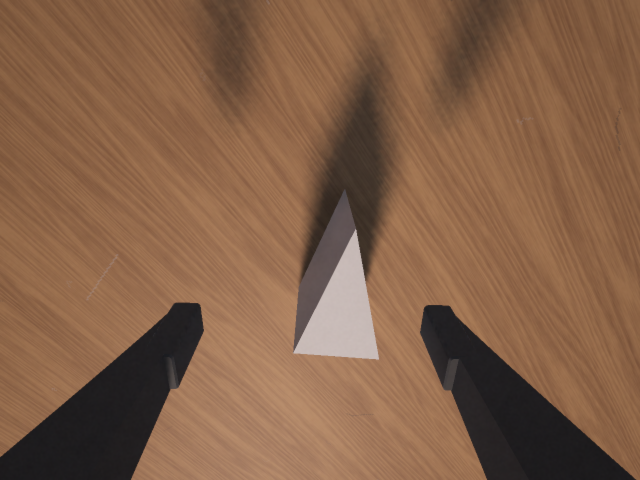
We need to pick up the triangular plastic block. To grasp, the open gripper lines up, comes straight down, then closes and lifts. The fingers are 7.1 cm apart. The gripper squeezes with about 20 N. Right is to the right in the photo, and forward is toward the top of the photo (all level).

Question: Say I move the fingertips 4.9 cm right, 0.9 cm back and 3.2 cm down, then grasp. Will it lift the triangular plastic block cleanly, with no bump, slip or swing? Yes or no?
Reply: No

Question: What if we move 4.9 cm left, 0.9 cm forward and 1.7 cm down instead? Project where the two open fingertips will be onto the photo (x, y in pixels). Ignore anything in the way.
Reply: (75, 267) and (275, 270)

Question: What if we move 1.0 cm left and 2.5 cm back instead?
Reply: (184, 377) and (386, 379)

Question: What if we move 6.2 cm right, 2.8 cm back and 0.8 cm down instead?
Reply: (383, 364) and (569, 365)

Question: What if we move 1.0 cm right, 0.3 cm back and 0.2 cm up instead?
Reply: (234, 327) and (454, 329)

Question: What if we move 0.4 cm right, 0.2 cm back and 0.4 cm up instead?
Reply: (210, 332) and (435, 334)

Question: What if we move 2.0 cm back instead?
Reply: (210, 365) and (415, 366)

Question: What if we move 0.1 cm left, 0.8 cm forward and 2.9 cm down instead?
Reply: (218, 256) and (400, 258)
